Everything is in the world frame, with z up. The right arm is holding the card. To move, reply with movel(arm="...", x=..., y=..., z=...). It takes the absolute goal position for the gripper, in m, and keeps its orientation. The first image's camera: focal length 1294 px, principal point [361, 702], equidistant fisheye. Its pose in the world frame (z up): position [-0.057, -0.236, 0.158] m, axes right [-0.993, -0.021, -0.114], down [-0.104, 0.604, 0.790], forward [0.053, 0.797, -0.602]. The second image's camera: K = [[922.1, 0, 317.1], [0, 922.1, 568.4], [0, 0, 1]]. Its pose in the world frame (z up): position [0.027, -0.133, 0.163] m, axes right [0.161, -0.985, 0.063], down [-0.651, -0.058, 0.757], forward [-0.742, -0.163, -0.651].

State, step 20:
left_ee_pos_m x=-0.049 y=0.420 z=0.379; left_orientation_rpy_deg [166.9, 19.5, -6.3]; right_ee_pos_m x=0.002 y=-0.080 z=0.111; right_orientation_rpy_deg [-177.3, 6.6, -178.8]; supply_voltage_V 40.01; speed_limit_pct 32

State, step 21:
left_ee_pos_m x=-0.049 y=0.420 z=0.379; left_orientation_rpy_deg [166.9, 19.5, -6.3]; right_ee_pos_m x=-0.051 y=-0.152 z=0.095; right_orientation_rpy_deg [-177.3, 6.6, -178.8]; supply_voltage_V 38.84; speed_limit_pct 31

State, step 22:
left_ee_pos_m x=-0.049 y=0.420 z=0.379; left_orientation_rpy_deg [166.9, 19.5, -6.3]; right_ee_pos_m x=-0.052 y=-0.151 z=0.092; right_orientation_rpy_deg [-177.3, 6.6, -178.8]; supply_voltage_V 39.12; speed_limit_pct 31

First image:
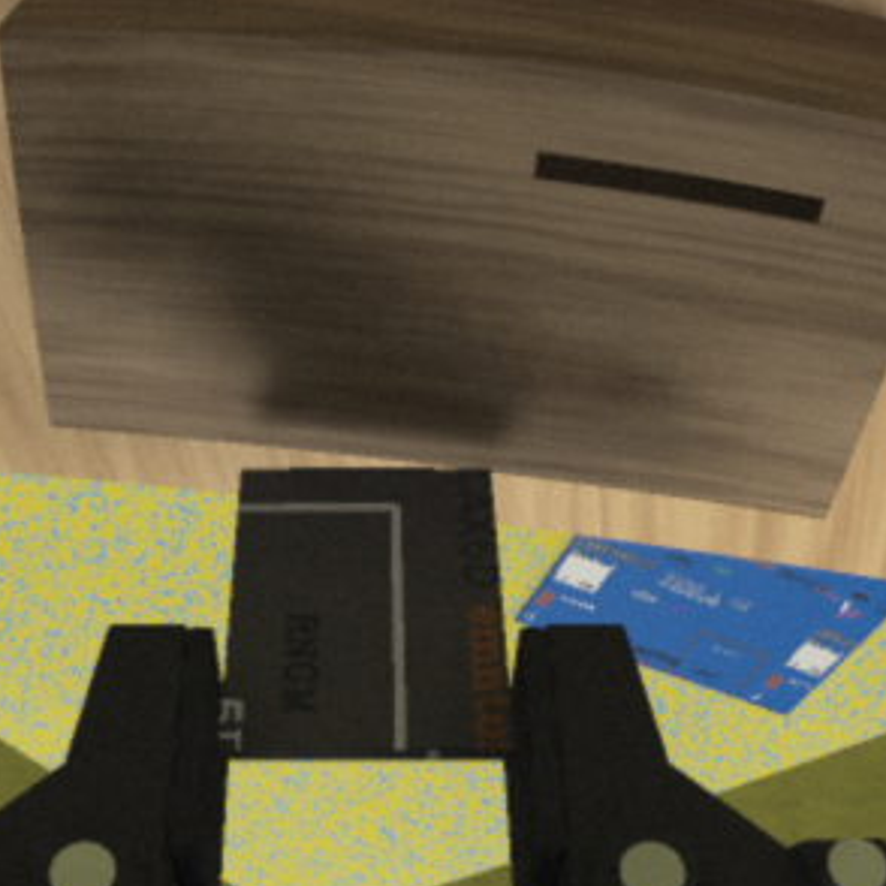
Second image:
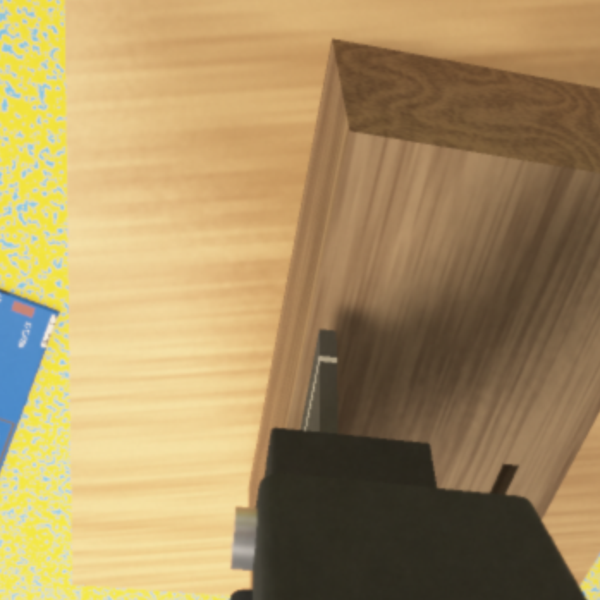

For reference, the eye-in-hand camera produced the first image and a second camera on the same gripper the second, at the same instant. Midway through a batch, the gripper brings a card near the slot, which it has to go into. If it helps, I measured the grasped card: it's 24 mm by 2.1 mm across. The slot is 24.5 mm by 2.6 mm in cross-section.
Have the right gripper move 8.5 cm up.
movel(arm="right", x=-0.052, y=-0.151, z=0.177)
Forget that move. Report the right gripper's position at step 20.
x=0.002 y=-0.080 z=0.111
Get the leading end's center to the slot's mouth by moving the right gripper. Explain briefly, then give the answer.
Now at x=-0.052 y=-0.151 z=0.092
Move by x=-0.025 y=-0.032 z=-0.005
x: -0.052 - 0.025 = -0.077
y: -0.151 - 0.032 = -0.183
z: 0.092 - 0.005 = 0.087
Answer: movel(arm="right", x=-0.077, y=-0.183, z=0.087)
